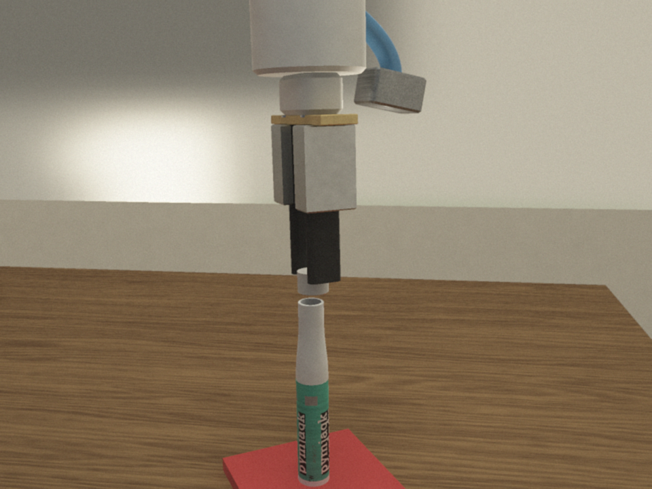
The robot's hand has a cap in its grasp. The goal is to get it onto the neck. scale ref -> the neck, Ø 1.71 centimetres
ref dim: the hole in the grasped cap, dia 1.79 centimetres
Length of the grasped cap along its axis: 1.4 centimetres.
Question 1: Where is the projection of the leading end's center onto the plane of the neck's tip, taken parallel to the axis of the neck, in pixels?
(313, 299)

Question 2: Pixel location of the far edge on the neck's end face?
(310, 297)

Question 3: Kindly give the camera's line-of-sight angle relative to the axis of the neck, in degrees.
71.4

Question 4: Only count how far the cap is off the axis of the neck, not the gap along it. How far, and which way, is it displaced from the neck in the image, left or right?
1.8 mm right

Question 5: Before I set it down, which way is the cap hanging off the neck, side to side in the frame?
Right

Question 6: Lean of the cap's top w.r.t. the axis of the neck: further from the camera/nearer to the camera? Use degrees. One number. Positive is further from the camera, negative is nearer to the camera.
2.5

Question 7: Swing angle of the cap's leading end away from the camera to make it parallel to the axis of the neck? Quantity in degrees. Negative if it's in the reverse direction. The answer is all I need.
2.5

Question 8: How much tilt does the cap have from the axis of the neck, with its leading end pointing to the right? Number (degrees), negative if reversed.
0.8

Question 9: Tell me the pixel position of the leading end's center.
(313, 291)

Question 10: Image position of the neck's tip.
(310, 301)

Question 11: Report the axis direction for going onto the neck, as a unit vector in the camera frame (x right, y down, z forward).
[0.01, 0.97, 0.24]

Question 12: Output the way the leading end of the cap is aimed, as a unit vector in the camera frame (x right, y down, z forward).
[0.03, 0.98, 0.20]

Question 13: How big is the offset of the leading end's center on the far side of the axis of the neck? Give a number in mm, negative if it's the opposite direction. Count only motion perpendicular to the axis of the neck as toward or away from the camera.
3.6

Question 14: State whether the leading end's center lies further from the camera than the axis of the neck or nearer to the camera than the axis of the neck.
Further
